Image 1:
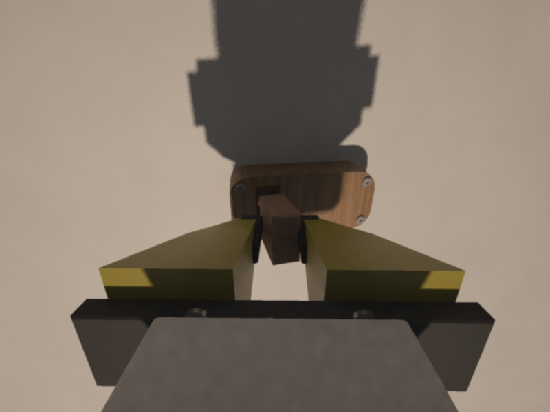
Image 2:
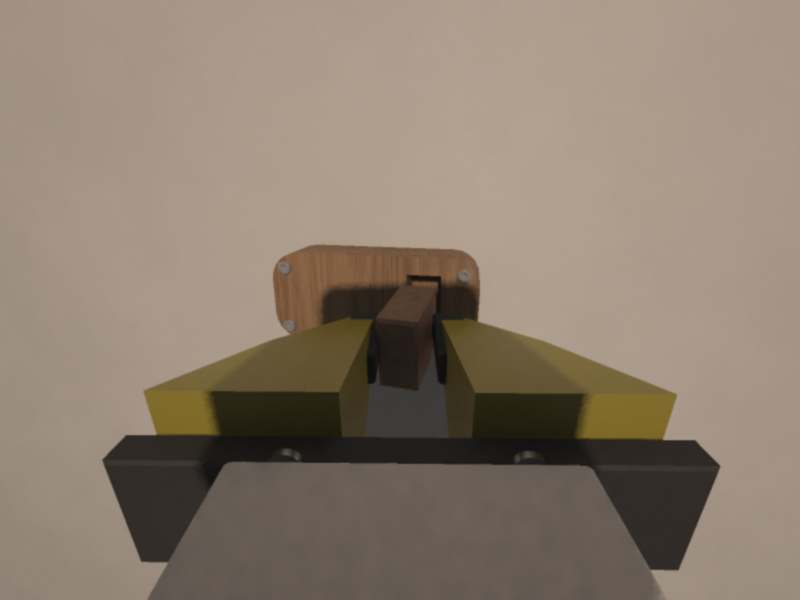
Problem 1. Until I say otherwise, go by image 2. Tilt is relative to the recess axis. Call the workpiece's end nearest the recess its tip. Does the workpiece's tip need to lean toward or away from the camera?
It needs to lean away from the camera.

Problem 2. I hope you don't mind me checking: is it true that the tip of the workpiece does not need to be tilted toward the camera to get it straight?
Yes

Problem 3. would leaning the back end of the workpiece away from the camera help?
no

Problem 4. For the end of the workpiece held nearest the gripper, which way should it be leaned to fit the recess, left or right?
right

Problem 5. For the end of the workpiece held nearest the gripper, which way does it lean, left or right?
left
